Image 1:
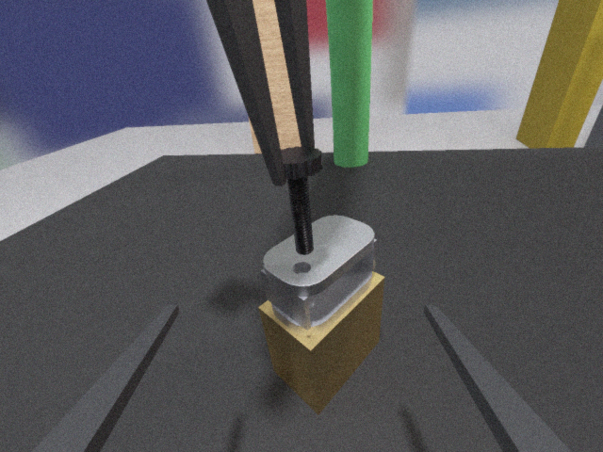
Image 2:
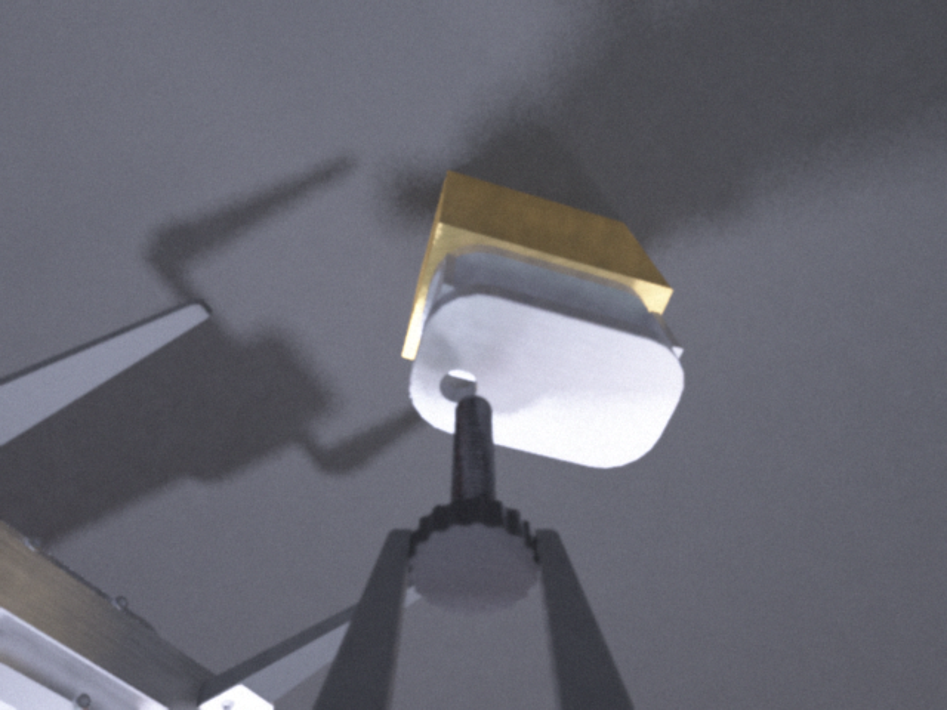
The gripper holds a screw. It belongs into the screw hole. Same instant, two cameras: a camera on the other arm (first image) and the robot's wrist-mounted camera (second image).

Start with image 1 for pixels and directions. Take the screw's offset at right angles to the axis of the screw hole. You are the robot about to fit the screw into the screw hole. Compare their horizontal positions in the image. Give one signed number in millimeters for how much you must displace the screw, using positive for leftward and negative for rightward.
+2.8 mm
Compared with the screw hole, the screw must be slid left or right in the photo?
Left
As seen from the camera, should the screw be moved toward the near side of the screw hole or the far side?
near
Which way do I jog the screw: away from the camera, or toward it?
toward
